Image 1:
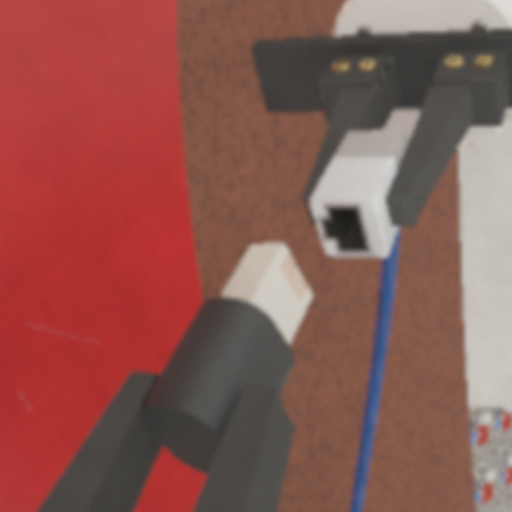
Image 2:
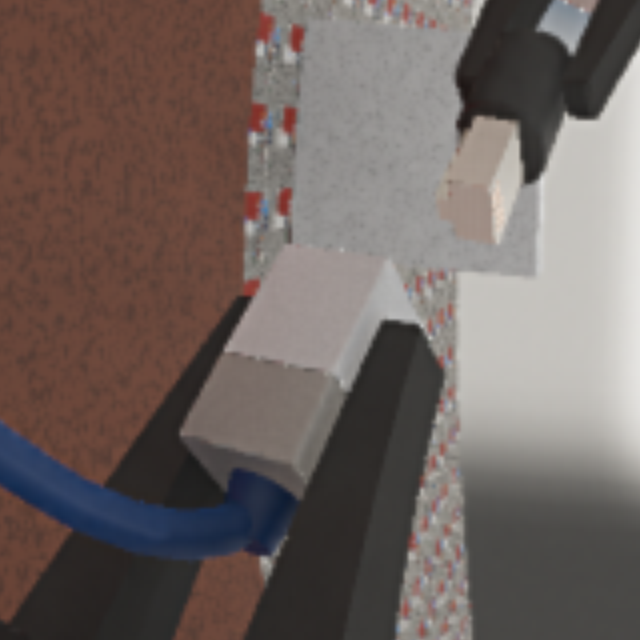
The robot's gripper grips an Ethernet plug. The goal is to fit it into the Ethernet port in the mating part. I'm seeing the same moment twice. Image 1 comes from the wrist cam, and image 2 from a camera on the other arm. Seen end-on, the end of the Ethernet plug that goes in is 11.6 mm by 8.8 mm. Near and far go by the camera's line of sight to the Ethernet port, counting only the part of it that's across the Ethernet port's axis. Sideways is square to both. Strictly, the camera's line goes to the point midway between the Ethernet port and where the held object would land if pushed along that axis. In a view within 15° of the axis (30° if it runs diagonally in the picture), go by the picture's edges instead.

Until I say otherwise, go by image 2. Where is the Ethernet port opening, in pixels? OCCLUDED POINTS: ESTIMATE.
(358, 295)
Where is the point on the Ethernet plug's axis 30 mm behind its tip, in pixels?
(525, 89)
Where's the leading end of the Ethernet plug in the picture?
(472, 214)
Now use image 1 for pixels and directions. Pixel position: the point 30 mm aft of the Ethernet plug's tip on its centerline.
(209, 409)
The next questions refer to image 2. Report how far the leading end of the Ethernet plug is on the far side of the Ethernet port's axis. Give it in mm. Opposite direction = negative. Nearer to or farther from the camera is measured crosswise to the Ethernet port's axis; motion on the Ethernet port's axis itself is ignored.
11.8
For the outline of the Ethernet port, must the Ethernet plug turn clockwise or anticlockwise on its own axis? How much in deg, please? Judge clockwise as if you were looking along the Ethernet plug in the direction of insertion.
Clockwise, 9 degrees
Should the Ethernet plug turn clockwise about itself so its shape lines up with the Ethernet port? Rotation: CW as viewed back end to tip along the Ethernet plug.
Yes
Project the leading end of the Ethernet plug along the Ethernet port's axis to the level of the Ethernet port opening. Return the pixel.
(402, 374)
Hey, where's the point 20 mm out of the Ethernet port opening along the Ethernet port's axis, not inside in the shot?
(419, 179)
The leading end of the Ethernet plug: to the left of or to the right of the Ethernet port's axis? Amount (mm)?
Right, 8.5 mm
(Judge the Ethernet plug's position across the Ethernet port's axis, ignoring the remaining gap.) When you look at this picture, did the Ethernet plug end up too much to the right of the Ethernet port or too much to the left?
right
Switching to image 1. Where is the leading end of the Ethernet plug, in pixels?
(282, 269)
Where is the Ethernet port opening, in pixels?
(348, 229)
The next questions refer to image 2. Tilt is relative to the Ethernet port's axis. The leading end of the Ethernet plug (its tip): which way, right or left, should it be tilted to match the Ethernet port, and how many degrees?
Left, 2°
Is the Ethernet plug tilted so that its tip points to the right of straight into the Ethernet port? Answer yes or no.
yes
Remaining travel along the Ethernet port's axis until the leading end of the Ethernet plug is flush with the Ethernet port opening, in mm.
28.9 mm
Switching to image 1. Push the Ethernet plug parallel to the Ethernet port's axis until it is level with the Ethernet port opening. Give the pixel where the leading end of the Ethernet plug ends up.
(334, 171)
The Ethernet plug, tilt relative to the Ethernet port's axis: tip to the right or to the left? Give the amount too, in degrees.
Right, 2 degrees
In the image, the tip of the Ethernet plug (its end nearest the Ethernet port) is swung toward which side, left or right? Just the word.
right
